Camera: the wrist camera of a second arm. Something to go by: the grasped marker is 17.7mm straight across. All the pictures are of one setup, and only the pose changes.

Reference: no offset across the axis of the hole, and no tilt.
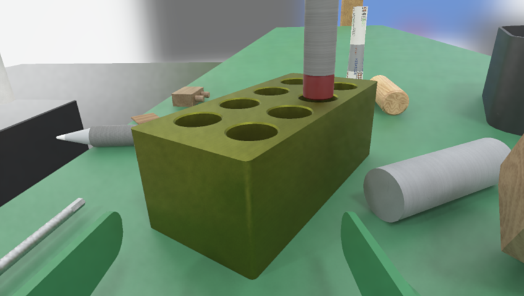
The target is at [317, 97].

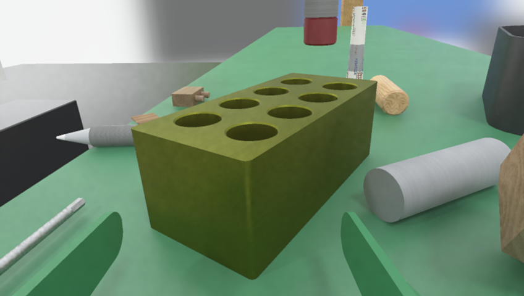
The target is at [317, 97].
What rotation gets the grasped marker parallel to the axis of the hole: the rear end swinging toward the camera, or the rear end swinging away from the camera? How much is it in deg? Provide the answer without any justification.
0°
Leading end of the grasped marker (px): [319, 44]
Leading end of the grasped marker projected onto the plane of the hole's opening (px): [317, 97]

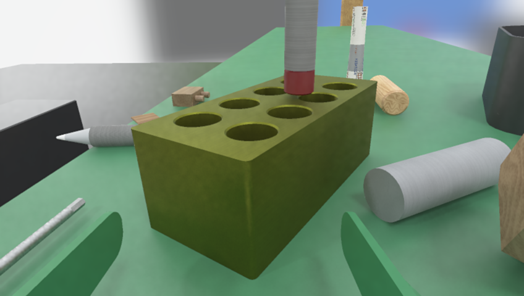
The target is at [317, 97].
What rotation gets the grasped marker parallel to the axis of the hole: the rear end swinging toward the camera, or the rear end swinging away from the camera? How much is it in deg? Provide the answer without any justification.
1° away
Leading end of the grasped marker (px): [298, 92]
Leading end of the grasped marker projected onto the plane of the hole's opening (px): [298, 96]

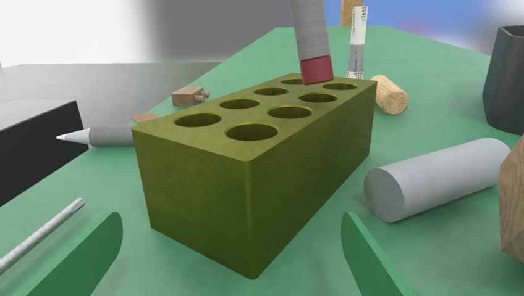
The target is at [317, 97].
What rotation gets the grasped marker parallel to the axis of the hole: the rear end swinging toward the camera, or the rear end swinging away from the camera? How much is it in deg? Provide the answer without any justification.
10° toward
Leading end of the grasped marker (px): [318, 82]
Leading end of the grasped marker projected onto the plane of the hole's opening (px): [317, 98]

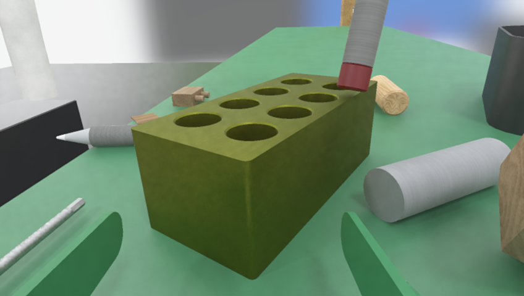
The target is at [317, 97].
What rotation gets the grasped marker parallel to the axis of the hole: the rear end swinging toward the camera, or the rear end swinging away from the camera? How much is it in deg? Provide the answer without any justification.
16° toward
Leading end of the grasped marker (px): [351, 89]
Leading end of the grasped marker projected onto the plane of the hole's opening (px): [351, 96]

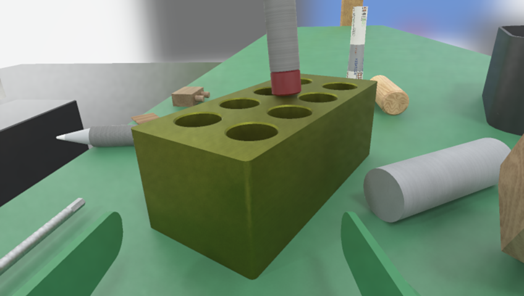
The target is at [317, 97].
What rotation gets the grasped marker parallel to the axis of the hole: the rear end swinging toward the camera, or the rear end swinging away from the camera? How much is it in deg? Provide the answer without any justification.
6° toward
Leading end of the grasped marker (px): [286, 93]
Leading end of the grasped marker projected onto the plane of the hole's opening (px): [286, 95]

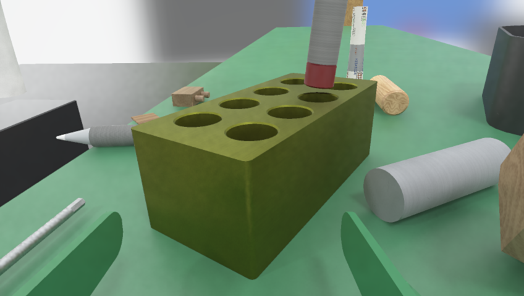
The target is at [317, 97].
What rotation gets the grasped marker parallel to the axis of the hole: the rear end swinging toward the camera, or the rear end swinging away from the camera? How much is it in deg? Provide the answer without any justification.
2° toward
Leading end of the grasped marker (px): [318, 85]
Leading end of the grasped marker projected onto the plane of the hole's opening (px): [318, 93]

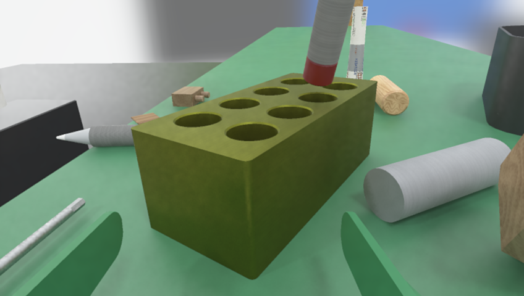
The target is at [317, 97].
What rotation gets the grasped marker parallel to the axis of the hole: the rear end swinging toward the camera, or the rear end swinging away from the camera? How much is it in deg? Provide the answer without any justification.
17° away
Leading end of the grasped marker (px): [317, 79]
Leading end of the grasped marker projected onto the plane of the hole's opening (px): [316, 95]
